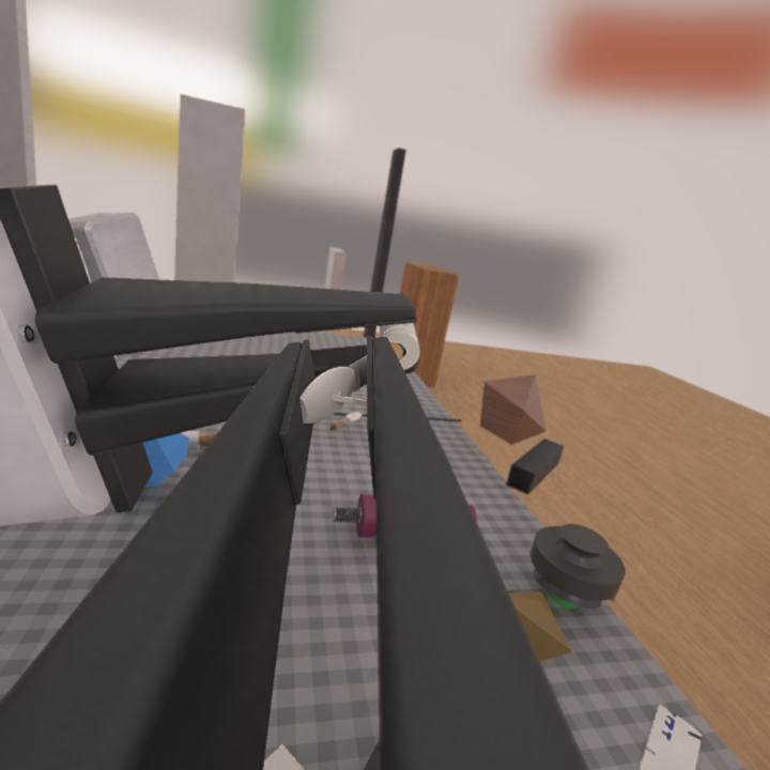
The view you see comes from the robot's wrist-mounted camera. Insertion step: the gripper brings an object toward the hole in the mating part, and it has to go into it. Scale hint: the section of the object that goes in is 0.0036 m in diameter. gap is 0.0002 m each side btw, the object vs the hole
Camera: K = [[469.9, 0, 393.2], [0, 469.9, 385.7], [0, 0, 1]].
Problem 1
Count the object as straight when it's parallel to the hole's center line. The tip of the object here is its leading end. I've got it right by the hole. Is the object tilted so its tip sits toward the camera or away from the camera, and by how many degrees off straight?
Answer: Tip away from the camera, 8°
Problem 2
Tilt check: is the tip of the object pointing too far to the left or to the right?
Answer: right
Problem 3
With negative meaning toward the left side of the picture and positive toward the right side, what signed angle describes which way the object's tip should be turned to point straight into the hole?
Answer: -28°
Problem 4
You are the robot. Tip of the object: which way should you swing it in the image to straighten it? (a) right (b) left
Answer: b
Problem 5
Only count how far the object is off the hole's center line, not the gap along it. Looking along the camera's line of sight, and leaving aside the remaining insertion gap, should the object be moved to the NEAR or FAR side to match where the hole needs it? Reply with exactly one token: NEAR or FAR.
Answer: FAR
